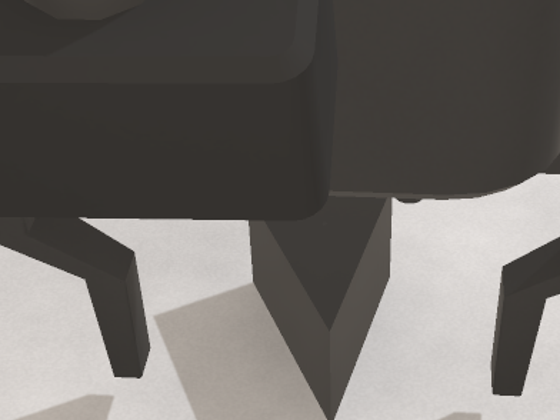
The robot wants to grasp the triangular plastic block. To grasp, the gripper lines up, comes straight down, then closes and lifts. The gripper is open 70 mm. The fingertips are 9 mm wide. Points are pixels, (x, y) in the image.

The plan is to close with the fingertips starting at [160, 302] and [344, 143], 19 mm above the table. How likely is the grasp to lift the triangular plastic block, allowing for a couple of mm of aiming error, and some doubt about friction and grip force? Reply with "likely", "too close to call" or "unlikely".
too close to call
